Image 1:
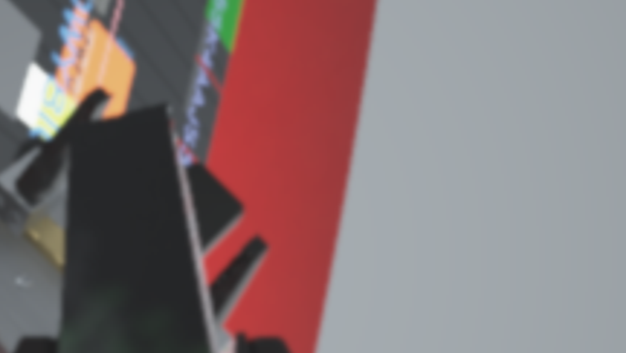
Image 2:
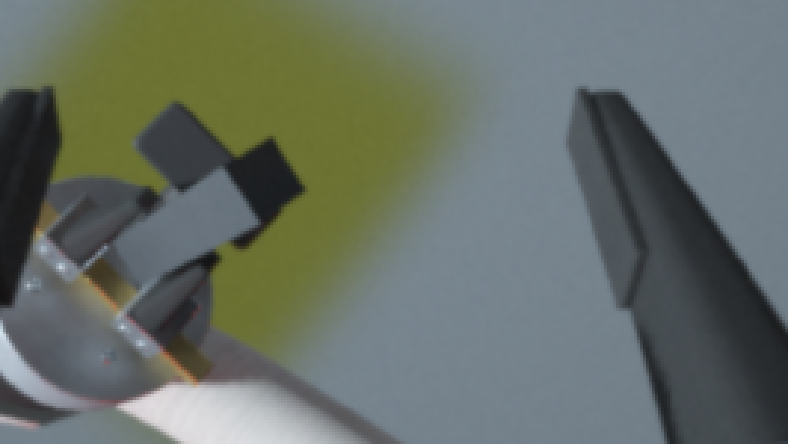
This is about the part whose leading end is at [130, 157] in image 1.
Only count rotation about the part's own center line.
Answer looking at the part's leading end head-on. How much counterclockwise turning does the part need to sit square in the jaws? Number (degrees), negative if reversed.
13
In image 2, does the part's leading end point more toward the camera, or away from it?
toward
